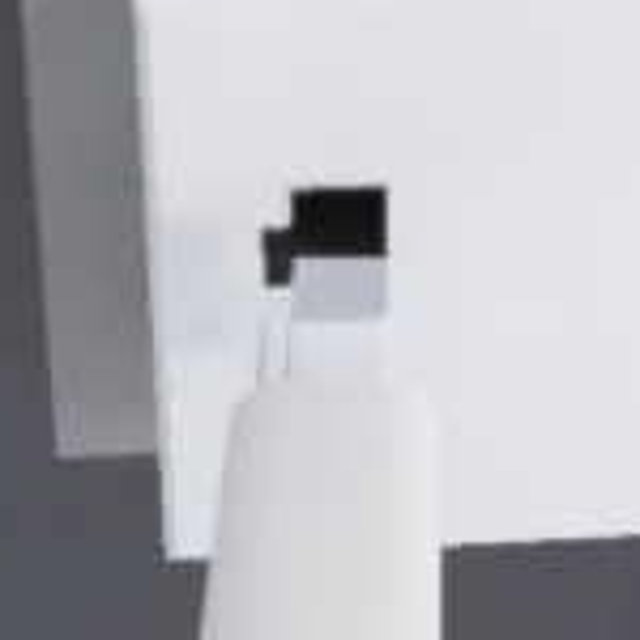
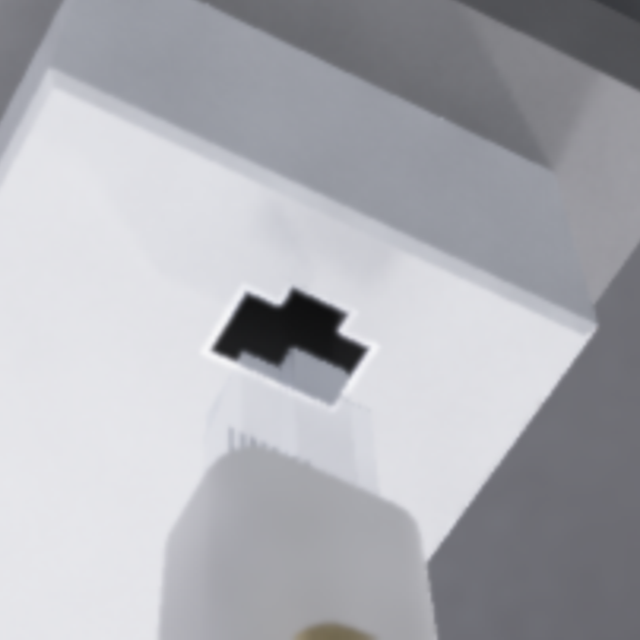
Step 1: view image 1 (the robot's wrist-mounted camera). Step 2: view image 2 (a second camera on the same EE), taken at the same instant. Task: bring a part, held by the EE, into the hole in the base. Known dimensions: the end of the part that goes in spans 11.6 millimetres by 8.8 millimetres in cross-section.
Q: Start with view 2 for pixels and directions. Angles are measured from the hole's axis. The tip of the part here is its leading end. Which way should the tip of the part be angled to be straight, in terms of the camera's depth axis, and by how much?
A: Toward the camera, 3°
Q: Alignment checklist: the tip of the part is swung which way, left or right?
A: left
